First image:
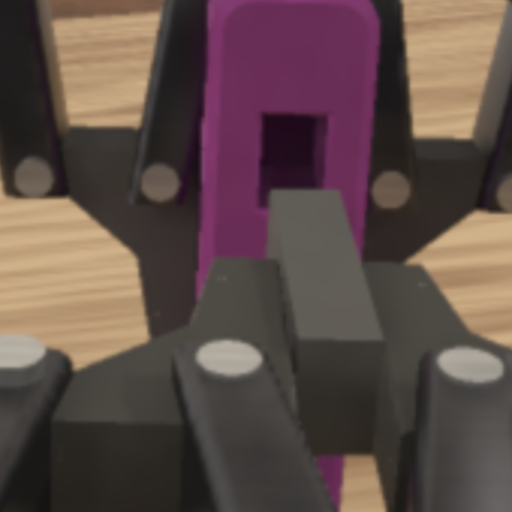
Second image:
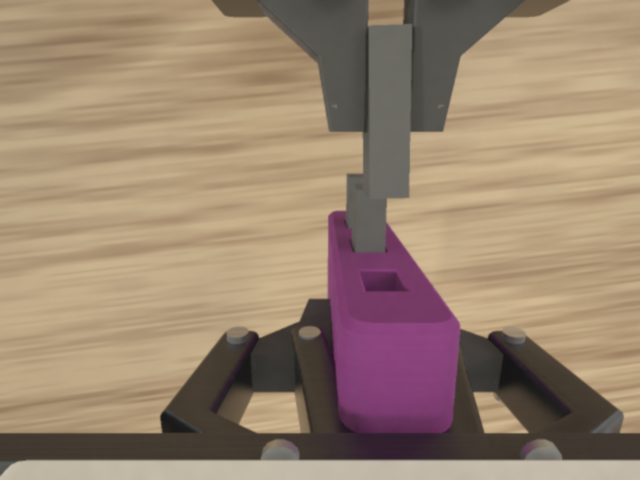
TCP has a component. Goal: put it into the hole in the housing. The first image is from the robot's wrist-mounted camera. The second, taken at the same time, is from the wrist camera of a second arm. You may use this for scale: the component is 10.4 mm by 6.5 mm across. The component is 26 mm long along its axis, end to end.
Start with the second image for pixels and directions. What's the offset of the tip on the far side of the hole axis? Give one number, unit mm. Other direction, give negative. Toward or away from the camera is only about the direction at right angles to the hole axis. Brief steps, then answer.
The second image: tip at (384,194), hole at (382,279)
The first image: tip at (301,239), hole at (292,164)
Let g be the gap along the axis, d the offset away from the second image's camera, and s the offset to the right in the second image
s ≈ -0.1 mm
In the second image it looks 14.7 mm out along the axis: 0.94 g + 0.34 d = 14.7
In the first image it looks 7.1 mm out along the axis: 0.39 g + 0.86 d - 0.34 s = 7.1
Solving: g = 15.2 mm, d = 1.3 mm
Answer: 1.3

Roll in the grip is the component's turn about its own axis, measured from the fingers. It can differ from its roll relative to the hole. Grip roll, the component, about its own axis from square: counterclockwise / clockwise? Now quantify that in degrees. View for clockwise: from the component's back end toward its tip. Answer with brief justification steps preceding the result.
Across its tip, its midline runs from (366,195) to (403,194)
Square in the fingers, that would run from (366,195) to (403,194)
So it's rolled about 0°
Answer: 0 degrees

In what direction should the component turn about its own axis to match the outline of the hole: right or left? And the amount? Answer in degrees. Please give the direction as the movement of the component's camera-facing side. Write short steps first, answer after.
Across its tip, its midline runs from (366,195) to (403,194)
Matched to the hole, that would run from (366,195) to (403,194)
So it's rolled about 0°
Answer: 0 degrees

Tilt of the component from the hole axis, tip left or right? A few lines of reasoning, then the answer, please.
Tip at (384,194)
20 mm back along its center line: (385,74)
If it were straight, that would be at (389,73)
The difference has a component of 4.1 px left
At about 6.16 px/mm, that's 4.1 / 6.16 = 0.7 mm
Its back end leans asin(0.7 / 20) = 2° that way, so its tip points right
Answer: right

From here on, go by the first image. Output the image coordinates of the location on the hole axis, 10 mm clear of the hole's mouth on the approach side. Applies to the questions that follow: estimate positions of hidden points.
(299,203)

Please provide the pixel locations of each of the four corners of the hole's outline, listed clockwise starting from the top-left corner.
(262,114), (329,117), (322,212), (257,210)

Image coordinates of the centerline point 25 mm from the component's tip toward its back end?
(334,389)

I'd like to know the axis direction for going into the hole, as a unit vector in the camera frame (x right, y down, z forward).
[0.00, -0.31, 0.95]

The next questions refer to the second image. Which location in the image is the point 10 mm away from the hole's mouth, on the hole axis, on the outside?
(384,225)

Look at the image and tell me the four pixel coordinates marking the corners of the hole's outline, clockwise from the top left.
(359,269), (396,269), (407,290), (365,290)

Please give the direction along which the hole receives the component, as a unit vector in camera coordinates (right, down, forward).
[0.00, 0.97, 0.24]

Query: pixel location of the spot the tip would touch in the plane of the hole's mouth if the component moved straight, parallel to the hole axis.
(381,276)

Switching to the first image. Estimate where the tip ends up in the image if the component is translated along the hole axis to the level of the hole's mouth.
(290,177)

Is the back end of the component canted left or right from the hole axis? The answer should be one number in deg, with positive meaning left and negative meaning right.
-1
